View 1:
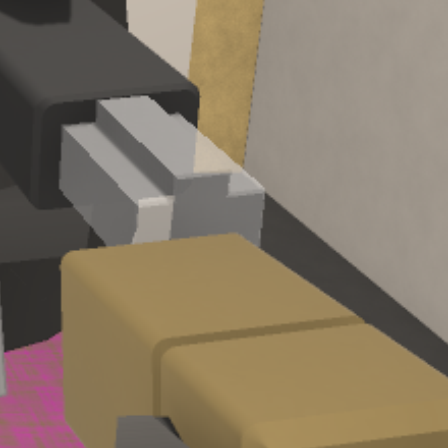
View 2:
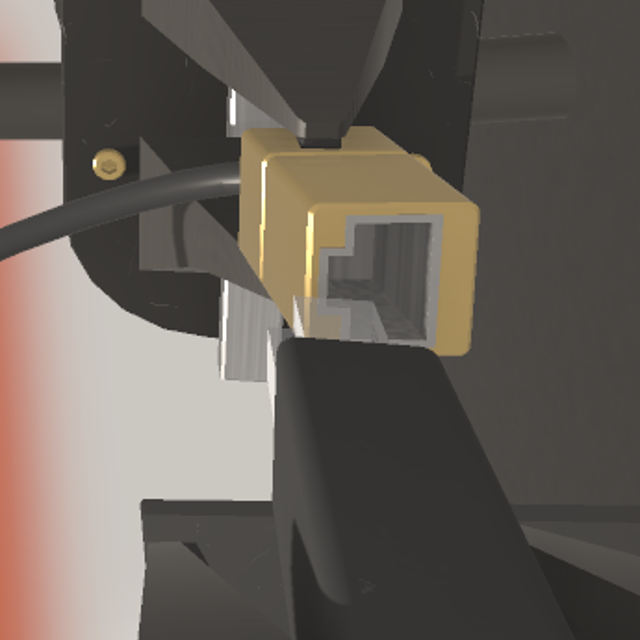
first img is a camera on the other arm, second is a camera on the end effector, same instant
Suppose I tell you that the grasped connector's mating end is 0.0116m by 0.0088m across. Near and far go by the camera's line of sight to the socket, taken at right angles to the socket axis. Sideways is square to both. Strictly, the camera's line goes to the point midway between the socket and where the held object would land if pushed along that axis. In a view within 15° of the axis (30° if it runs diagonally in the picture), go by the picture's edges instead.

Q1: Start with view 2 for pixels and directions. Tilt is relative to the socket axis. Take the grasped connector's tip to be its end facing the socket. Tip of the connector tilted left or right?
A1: Right
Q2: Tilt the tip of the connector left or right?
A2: Left
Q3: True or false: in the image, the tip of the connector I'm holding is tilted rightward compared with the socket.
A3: True
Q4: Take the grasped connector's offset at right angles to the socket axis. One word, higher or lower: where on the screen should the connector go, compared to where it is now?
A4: higher
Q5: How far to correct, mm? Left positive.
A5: -6 mm
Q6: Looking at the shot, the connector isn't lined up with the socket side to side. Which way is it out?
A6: Left
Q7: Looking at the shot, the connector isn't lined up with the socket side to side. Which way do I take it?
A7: Right
